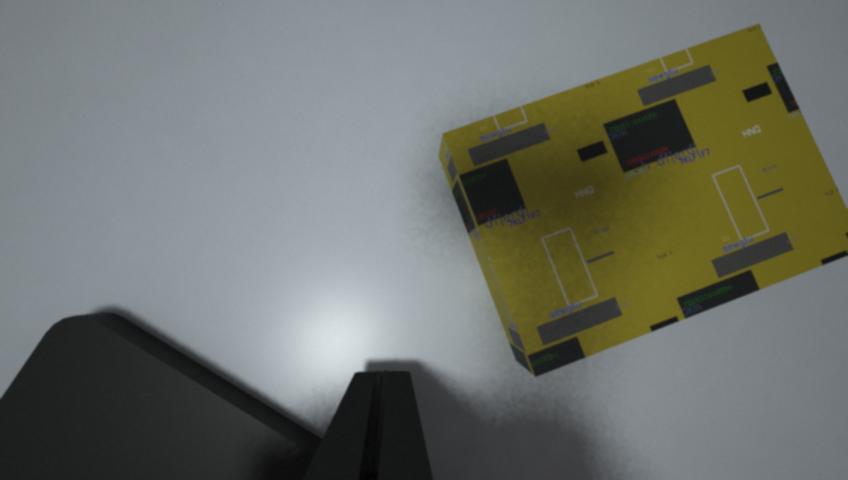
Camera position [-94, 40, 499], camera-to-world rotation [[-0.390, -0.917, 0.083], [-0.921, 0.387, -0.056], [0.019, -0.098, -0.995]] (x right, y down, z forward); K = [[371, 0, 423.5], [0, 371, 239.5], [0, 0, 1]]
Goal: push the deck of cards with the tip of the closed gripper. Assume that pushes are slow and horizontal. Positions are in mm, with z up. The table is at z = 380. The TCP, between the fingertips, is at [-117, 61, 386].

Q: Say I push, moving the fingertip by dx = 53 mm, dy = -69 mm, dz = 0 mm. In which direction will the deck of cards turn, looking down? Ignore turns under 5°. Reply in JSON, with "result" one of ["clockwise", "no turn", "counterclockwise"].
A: {"result": "clockwise"}

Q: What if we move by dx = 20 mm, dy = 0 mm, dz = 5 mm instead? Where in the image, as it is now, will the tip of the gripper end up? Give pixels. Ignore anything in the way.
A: [354, 315]
